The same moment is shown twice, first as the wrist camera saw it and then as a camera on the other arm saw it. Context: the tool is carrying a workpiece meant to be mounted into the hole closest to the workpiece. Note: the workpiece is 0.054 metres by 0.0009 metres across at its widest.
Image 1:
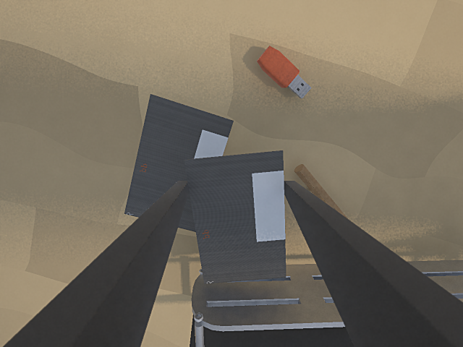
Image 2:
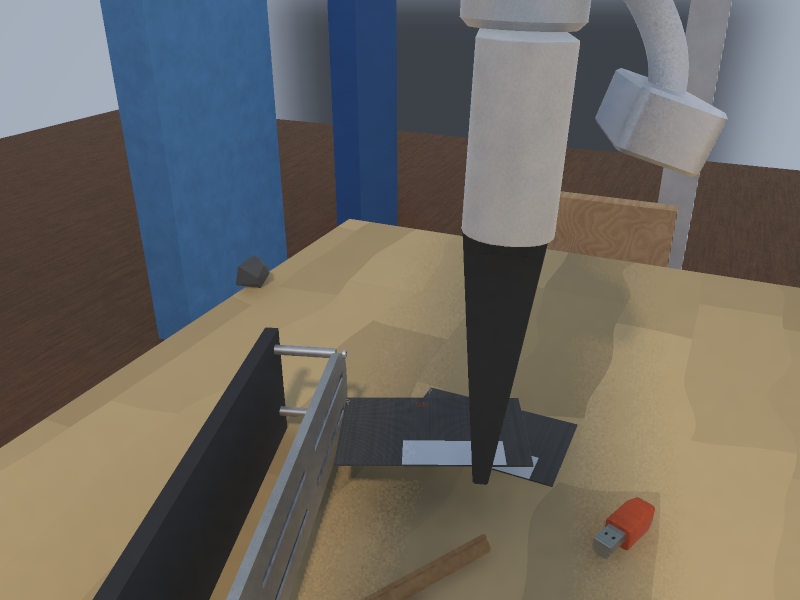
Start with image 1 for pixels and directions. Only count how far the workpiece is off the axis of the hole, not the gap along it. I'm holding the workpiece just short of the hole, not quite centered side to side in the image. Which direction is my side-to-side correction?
Rightward.
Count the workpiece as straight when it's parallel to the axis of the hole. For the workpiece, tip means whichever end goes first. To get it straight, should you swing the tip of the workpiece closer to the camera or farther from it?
closer
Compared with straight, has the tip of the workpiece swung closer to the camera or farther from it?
farther
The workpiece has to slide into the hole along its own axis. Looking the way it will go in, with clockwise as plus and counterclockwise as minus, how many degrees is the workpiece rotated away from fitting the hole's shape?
+2°
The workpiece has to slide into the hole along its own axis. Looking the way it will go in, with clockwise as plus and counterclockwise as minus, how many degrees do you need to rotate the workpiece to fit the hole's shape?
-2°
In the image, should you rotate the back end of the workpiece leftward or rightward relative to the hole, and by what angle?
Rightward, 5°
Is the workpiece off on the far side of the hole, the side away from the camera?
No
